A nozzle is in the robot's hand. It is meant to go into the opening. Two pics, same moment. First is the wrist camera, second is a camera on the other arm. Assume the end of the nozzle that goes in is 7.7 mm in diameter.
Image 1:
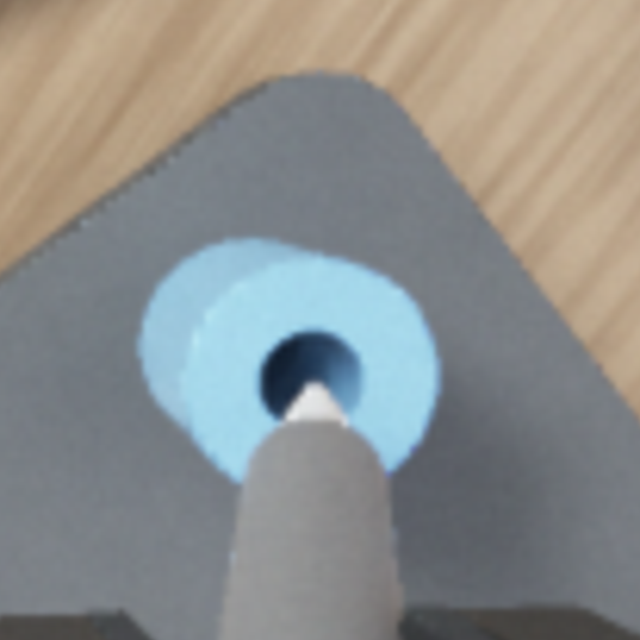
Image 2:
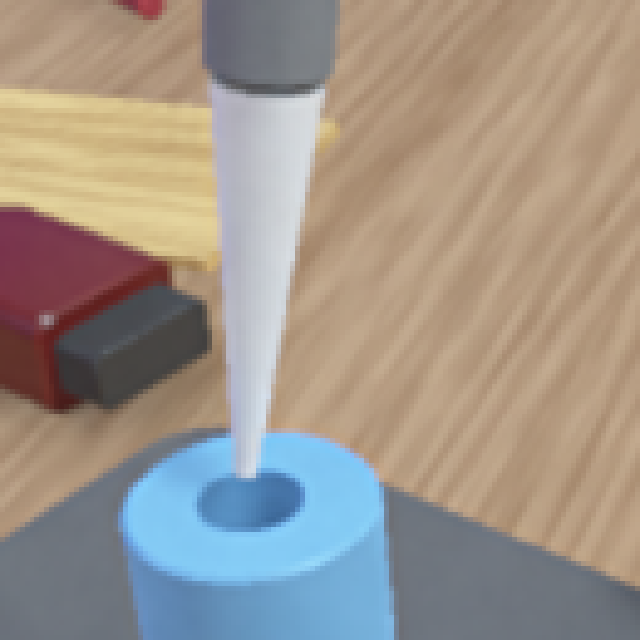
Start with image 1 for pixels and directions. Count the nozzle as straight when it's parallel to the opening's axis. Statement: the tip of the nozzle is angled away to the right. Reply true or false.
true
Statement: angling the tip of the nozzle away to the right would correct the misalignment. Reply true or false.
false
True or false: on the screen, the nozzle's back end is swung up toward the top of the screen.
False
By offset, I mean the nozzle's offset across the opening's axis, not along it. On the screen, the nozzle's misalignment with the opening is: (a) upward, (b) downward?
(b) downward
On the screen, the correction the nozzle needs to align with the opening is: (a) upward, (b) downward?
(a) upward
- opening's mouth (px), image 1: (310, 381)
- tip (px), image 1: (315, 394)
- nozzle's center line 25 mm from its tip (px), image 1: (314, 465)
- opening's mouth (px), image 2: (250, 500)
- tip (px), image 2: (245, 472)
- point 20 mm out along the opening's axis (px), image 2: (217, 255)
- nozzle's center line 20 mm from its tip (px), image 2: (259, 211)
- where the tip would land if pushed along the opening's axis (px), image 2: (248, 494)
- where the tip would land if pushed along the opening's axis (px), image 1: (311, 391)
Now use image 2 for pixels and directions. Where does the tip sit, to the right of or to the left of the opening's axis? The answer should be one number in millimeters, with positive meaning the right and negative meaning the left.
0
